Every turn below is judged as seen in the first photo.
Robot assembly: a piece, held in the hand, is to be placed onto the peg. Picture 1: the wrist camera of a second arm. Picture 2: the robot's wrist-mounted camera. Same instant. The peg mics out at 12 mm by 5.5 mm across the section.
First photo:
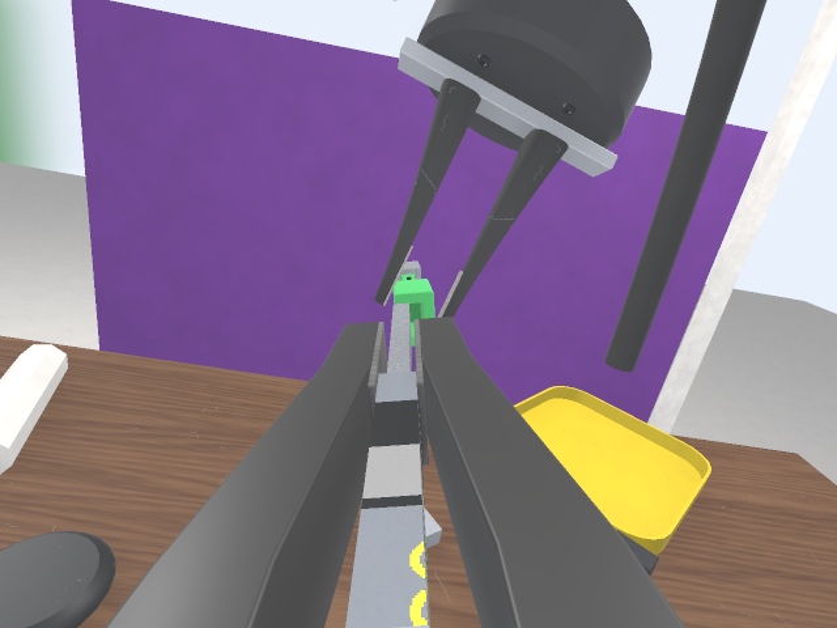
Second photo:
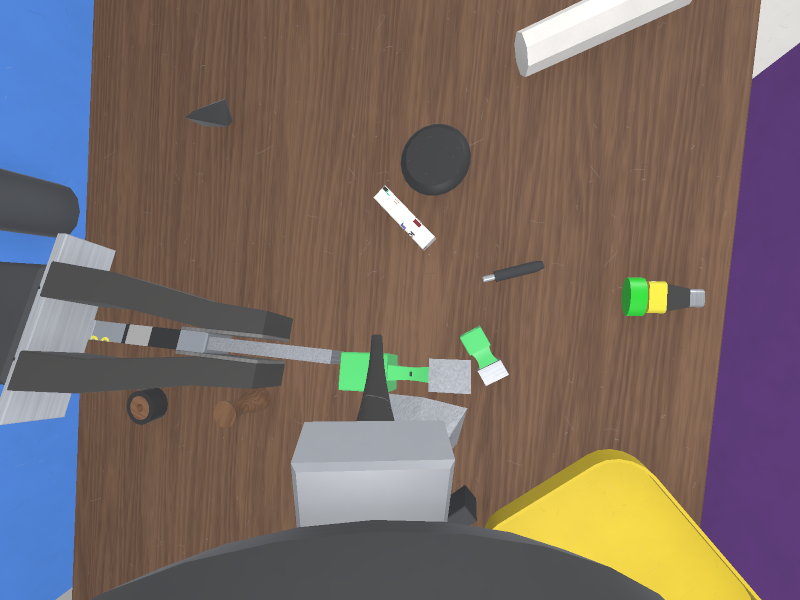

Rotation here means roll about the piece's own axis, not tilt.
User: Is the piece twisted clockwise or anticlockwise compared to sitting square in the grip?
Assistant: Anticlockwise
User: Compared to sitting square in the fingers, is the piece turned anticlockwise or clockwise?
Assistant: Anticlockwise
